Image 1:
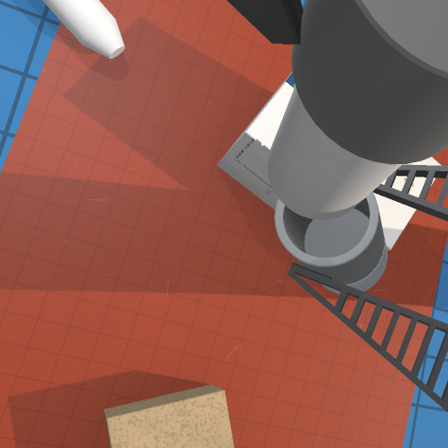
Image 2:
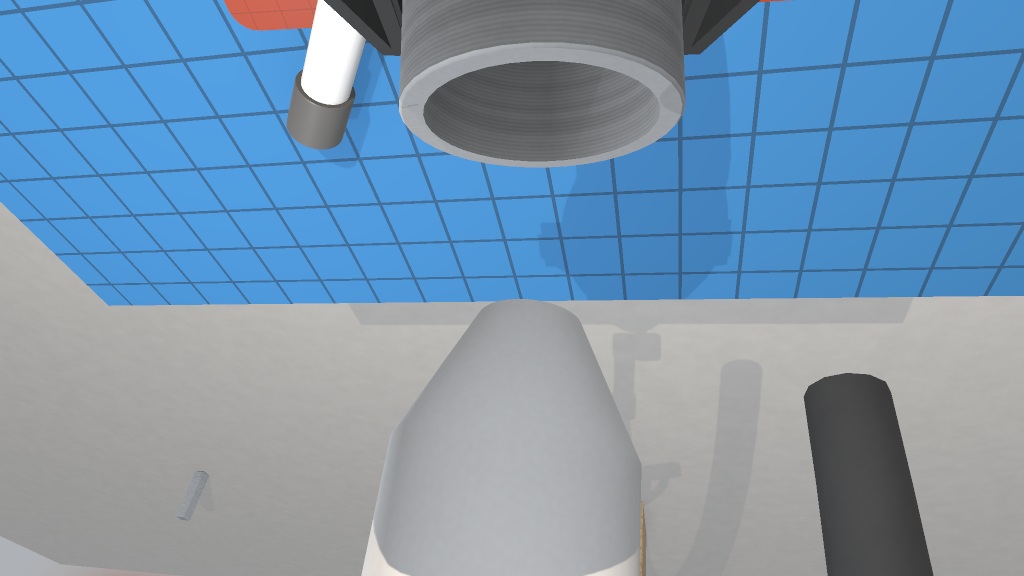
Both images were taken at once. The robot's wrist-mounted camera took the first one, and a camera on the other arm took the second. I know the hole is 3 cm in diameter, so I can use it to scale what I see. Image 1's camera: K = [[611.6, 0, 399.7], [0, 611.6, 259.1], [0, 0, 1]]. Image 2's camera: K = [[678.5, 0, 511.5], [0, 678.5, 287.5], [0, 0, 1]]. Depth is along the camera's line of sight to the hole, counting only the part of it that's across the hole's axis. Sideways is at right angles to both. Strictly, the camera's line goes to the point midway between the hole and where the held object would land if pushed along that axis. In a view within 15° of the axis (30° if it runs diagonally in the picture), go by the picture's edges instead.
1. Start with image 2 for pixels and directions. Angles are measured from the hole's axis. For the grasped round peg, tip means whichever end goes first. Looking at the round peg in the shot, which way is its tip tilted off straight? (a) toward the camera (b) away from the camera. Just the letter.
b

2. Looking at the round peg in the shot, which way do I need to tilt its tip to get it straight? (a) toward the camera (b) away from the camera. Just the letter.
a
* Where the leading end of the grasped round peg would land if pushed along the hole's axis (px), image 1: [320, 208]
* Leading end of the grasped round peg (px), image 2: [529, 324]
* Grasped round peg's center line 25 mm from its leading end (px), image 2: [506, 531]
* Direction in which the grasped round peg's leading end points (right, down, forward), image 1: [-0.32, 0.15, 0.94]
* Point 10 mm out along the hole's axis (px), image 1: [322, 207]
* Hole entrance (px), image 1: [326, 215]
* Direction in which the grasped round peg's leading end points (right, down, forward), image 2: [0.11, -0.87, 0.48]
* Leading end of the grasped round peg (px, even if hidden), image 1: [308, 185]
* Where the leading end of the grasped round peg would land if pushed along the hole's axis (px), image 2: [529, 128]
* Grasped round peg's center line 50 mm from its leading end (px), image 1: [348, 128]

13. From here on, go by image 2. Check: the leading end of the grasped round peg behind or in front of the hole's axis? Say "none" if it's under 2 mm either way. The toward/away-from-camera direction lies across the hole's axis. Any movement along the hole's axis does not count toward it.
Behind

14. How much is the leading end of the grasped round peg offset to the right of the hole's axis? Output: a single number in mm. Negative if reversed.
-1.4

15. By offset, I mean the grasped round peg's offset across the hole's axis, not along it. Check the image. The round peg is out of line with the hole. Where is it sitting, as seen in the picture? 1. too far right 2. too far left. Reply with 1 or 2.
2

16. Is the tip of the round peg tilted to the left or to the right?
The tip is tilted to the right.

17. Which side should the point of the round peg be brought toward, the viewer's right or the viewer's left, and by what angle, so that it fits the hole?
The viewer's left, 6°
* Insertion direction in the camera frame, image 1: [0.02, 0.19, 0.98]
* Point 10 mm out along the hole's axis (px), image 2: [540, 194]
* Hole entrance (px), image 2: [540, 119]

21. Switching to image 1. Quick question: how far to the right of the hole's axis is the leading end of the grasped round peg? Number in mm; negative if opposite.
-0.6

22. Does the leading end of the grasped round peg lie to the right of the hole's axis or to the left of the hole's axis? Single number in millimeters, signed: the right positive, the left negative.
-0.6
